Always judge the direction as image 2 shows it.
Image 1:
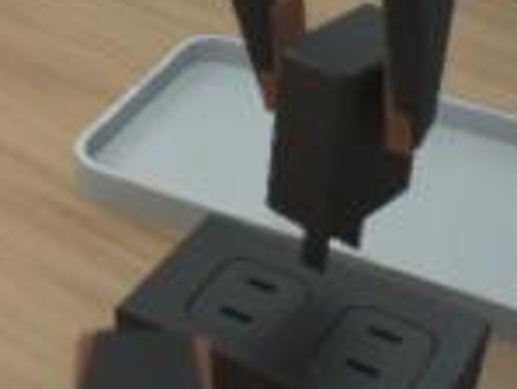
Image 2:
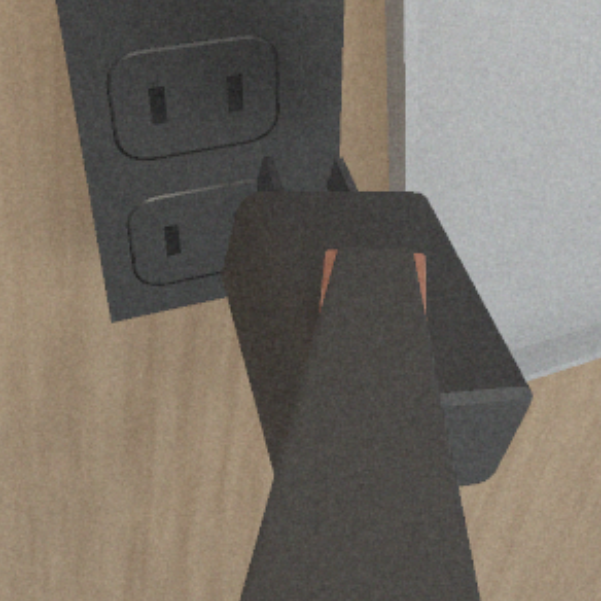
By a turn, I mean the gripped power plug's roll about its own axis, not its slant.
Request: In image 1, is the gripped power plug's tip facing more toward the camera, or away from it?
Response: Away

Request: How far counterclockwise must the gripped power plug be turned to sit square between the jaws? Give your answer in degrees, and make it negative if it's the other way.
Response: 14
